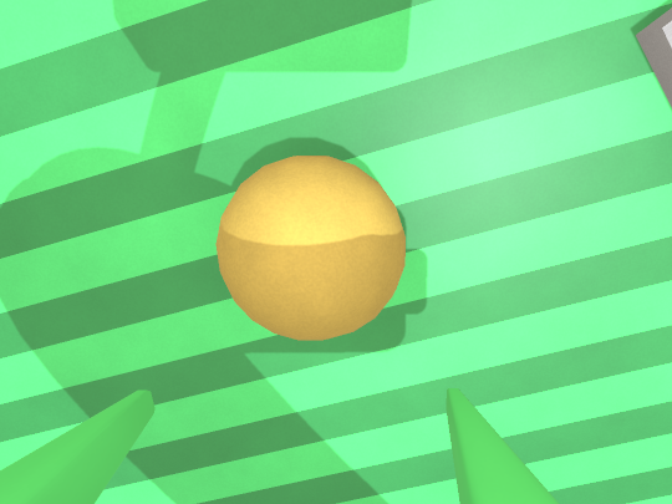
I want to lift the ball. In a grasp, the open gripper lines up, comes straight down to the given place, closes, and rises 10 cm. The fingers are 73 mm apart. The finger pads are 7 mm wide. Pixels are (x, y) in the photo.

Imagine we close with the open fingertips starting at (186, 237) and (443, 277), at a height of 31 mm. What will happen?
It's held firmly, and lifts cleanly.
